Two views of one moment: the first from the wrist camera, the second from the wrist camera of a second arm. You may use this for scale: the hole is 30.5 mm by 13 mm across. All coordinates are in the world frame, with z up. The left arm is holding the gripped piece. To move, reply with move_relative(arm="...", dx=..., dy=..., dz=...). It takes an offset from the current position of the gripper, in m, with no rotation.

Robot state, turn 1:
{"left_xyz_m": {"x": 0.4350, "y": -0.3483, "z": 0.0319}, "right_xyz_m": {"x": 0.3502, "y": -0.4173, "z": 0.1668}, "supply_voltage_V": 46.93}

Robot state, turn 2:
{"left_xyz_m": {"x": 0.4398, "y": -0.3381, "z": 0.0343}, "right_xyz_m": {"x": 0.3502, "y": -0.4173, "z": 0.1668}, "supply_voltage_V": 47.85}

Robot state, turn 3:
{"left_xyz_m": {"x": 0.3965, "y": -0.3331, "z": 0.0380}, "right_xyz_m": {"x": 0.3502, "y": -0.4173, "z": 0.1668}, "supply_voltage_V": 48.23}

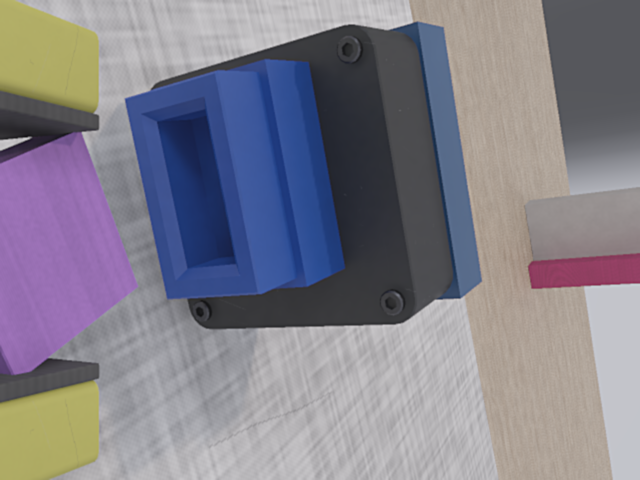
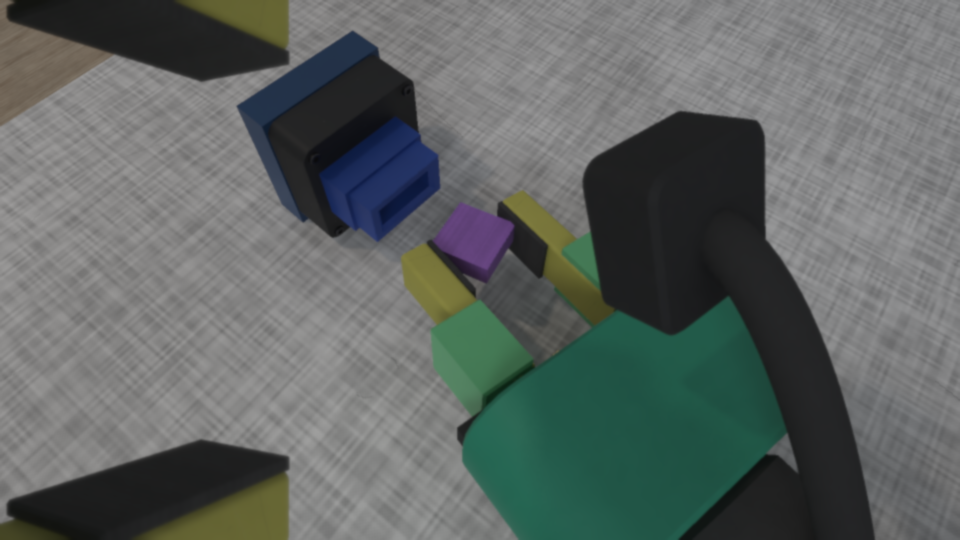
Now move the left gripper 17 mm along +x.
move_relative(arm="left", dx=0.0170, dy=0.0000, dz=0.0000)
